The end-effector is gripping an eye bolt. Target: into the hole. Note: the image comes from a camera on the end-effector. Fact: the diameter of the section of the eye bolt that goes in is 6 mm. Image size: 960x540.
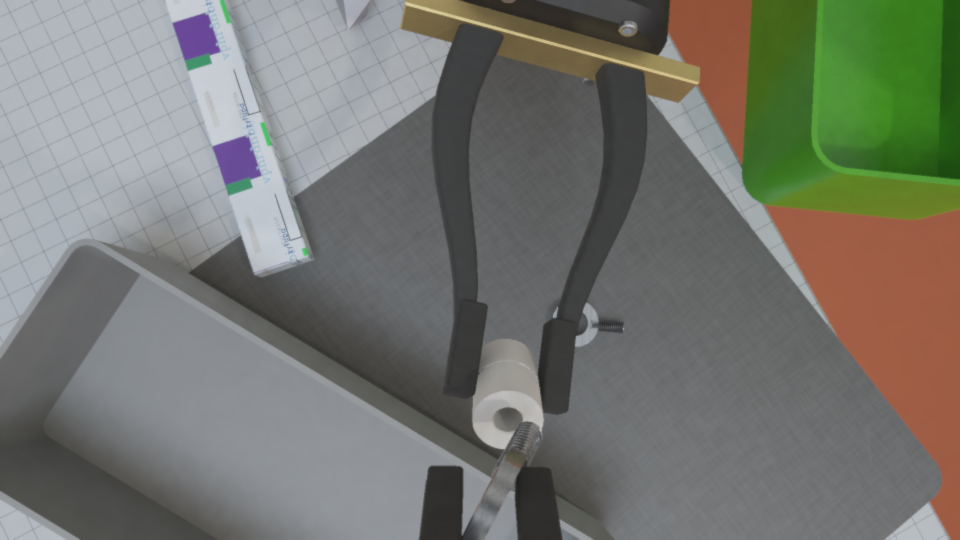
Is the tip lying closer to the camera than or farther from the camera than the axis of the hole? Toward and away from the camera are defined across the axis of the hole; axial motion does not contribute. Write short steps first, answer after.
Tip at (530, 432), hole at (507, 420)
Gap along the axis ≈ 8.7 mm
Pushed straight in, it lands at (527, 408)
Its miss has a component of 10.9 px closer to the camera
Scale that way ≈ 3.67 px/mm
Offset = 10.9 / 3.67 = 3.0 mm
=> closer
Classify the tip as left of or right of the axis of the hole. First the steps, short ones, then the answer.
Tip at (530, 432), hole at (507, 420)
Gap along the axis ≈ 8.7 mm
Pushed straight in, it lands at (527, 408)
Its miss has a component of 20.8 px right
Scale that way ≈ 4.42 px/mm
Offset = 20.8 / 4.42 = 4.7 mm
=> right
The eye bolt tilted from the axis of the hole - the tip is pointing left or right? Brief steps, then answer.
Tip at (530, 432)
30 mm back along its center line: (478, 528)
If it were straight, that would be at (541, 537)
The difference has a component of 62.3 px left
At about 5.64 px/mm, that's 62.3 / 5.64 = 11.0 mm
Its back end leans asin(11.0 / 30) = 22° that way, so its tip points right
=> right
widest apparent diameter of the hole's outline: 30 px
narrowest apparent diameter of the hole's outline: 25 px
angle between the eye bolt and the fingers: 23 degrees
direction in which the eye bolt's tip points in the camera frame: [0.37, -0.38, 0.85]
